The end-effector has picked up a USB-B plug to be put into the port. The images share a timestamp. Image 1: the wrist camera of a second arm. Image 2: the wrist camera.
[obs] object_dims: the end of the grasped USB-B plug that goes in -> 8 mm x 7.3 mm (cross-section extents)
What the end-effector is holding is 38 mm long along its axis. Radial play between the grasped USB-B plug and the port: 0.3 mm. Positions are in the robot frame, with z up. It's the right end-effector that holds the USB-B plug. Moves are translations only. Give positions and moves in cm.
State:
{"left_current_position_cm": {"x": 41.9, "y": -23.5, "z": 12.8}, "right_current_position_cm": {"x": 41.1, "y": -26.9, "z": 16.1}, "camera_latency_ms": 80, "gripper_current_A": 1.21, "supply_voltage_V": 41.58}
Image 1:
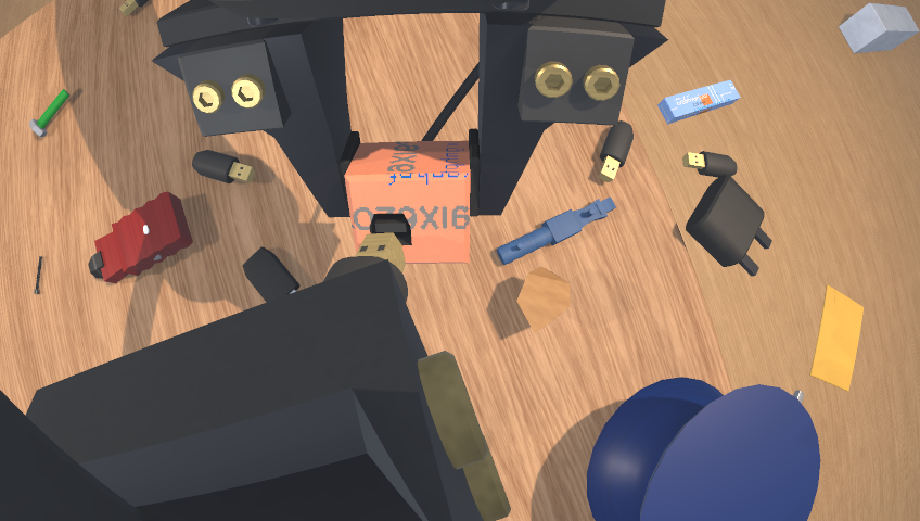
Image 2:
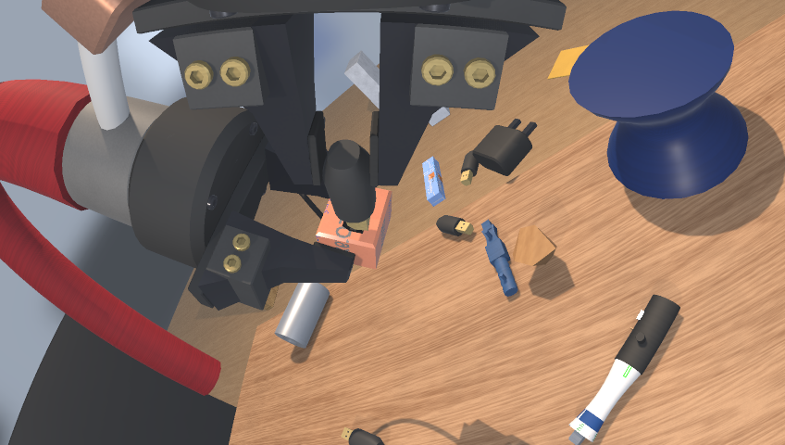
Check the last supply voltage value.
41.58 V
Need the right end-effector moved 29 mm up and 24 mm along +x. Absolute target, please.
{"x": 43.5, "y": -26.9, "z": 19.0}
